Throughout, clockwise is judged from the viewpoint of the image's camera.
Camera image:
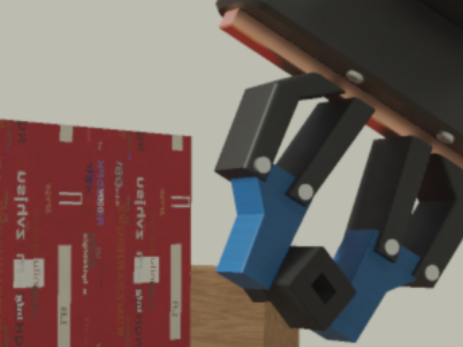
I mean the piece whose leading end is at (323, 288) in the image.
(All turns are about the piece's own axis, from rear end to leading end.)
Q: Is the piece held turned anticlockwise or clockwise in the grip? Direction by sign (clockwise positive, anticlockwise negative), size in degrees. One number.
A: 18
